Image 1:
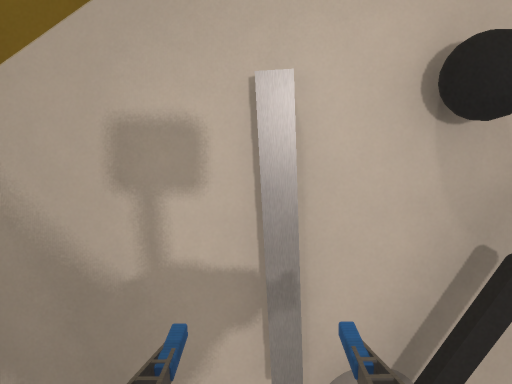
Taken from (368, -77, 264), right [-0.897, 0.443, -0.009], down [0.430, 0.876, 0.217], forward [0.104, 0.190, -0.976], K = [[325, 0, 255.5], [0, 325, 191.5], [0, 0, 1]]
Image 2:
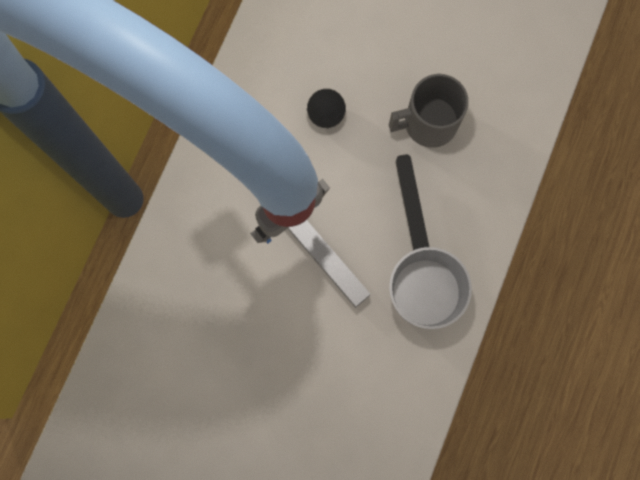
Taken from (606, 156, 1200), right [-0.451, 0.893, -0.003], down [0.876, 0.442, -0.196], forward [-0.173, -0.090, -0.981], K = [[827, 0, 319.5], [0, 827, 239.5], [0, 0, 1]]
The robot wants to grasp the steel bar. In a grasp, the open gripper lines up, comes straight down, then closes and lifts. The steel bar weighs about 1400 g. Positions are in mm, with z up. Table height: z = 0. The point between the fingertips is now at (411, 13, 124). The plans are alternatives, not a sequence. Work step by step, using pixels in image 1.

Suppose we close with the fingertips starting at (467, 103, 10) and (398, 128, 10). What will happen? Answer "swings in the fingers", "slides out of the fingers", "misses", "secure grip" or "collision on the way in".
Open fingertips: (249, 353) and (330, 346)
Their height above the table: 10 mm
Way in: clear.
The fingers overlap it by 16 mm from their tips.
Width at the pads: 27 mm
Once gripped, the pads press on it head-on.
Weight: about 1400 g
Center of mass: (280, 243), 103 mm horizontally from the middle of where it's gripped
That's more twist than the pads can resist.
Answer: swings in the fingers

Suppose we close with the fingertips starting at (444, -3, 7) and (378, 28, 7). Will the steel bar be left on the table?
Open fingertips: (217, 241) and (304, 240)
Their height above the table: 7 mm
Way in: clear.
The fingers overlap it by 18 mm from their tips.
Width at the pads: 27 mm
Once gripped, the pads press on it head-on.
Weight: about 1400 g
Center of mass: (280, 243), 0 mm horizontally from the middle of where it's gripped
The pads can hold that.
Answer: No
